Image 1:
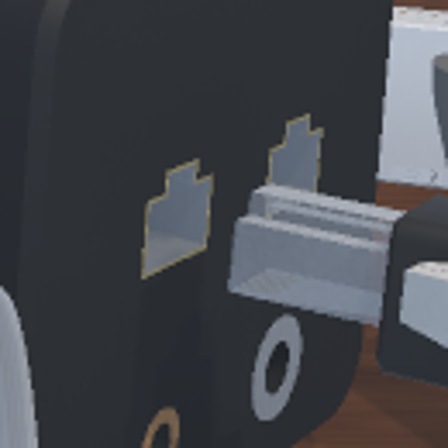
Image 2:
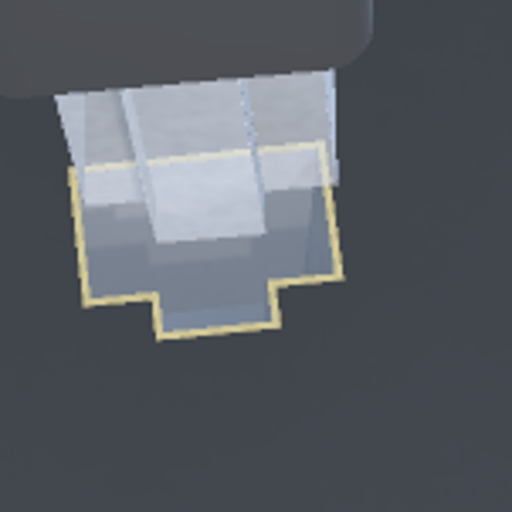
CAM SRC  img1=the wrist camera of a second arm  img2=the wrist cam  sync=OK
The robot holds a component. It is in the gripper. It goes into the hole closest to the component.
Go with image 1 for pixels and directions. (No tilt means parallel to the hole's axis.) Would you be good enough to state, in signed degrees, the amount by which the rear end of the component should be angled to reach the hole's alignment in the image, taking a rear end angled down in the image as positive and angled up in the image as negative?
+2°

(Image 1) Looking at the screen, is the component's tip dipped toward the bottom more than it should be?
Yes

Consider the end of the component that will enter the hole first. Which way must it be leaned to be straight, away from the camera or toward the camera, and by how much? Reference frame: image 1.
Away from the camera, 7°

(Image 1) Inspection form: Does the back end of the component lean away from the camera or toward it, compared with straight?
The back end leans 7° away from the camera.
